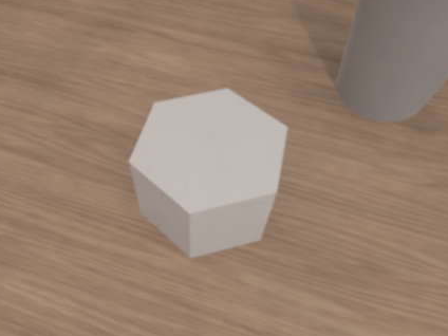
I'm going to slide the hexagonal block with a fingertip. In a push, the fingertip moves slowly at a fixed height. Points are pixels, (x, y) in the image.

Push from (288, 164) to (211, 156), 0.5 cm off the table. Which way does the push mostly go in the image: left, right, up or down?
left

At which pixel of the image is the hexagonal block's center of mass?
(208, 173)

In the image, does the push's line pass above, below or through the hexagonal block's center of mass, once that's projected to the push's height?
Above it

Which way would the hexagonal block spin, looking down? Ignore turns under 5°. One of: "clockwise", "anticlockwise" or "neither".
anticlockwise
